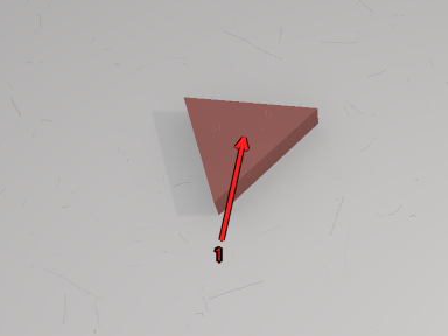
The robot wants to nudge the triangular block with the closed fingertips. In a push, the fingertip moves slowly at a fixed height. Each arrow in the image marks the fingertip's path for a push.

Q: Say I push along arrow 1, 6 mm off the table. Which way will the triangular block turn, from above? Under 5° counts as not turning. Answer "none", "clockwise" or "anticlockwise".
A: clockwise
